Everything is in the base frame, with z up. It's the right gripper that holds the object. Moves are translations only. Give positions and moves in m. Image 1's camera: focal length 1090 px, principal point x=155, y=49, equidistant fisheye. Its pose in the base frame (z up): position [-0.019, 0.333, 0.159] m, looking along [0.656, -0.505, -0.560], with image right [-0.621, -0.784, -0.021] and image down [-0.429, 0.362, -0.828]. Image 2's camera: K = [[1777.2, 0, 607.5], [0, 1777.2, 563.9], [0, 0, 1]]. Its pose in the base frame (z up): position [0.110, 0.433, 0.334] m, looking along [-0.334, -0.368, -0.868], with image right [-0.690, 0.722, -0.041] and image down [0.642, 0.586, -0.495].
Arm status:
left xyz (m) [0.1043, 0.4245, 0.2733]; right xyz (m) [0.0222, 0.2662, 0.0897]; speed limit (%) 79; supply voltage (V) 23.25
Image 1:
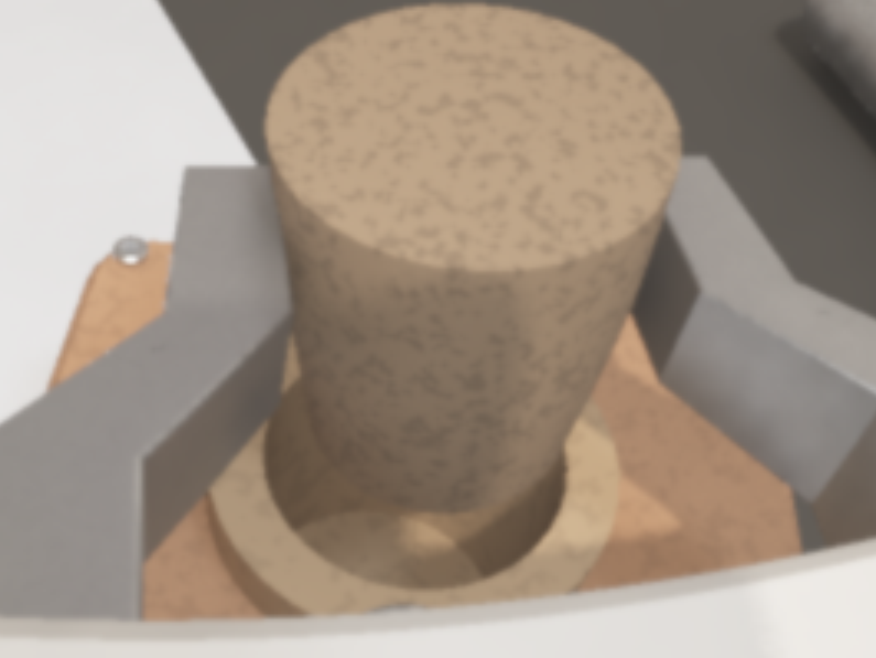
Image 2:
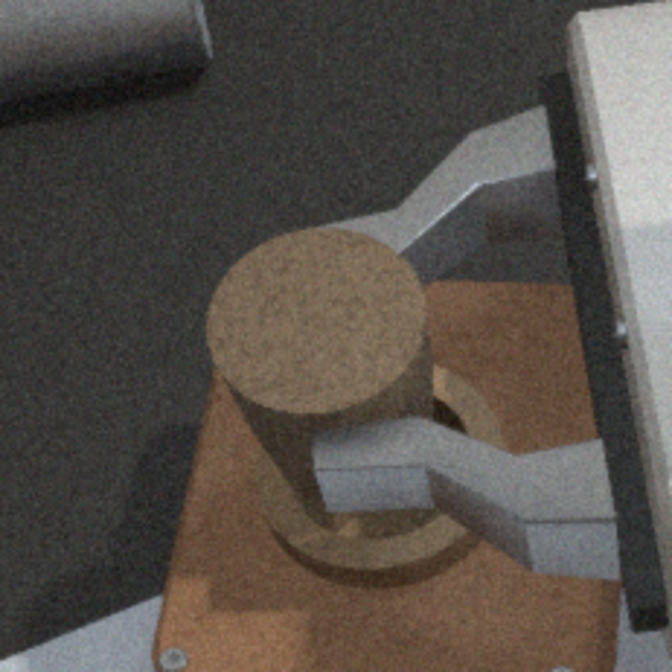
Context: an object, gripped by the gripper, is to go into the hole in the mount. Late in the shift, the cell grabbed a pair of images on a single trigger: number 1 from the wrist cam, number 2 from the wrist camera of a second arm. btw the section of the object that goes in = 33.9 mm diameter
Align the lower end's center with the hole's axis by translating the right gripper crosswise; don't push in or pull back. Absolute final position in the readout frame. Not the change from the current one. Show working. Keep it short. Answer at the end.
Now at [0.0222, 0.2662, 0.0897]
Move by [-0.0014, 0.0043, 0.0000]
x: 0.0222 - 0.0014 = 0.0208
y: 0.2662 + 0.0043 = 0.2705
z: 0.0897 + 0.0000 = 0.0897
Answer: [0.0208, 0.2705, 0.0897]

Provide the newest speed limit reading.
79%

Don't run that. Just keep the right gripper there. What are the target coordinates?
[0.0222, 0.2662, 0.0897]
